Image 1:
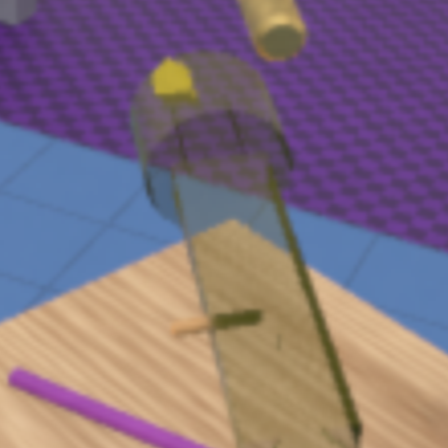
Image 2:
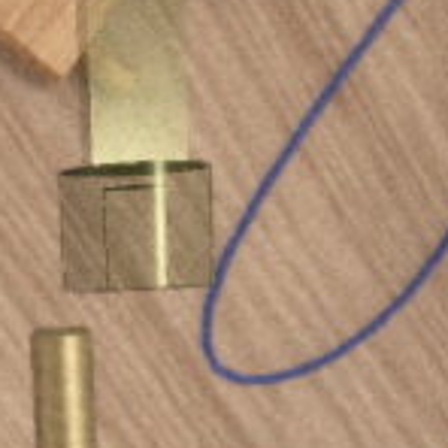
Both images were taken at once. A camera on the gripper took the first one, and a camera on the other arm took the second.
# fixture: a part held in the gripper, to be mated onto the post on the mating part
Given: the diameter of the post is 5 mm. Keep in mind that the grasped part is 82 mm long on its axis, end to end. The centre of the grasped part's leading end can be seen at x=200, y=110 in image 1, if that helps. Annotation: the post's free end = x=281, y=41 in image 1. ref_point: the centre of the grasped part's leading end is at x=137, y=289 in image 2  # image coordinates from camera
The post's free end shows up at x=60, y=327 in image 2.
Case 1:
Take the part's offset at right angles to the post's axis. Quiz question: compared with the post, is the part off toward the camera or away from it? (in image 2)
Away from it
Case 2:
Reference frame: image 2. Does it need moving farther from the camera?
No.
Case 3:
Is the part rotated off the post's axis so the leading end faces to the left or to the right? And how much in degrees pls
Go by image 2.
1 deg left
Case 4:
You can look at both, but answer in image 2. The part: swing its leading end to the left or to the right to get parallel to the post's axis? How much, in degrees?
1 deg right
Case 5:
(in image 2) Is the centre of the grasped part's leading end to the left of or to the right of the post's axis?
right
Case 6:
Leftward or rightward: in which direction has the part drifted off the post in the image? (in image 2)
Rightward
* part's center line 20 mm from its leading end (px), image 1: x=241, y=245
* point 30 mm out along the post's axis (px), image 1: x=365, y=250
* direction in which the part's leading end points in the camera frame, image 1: [-0.25, -0.64, 0.73]
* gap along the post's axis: 2.7 mm
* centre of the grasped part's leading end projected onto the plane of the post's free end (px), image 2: x=139, y=320
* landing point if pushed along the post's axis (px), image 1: x=195, y=94
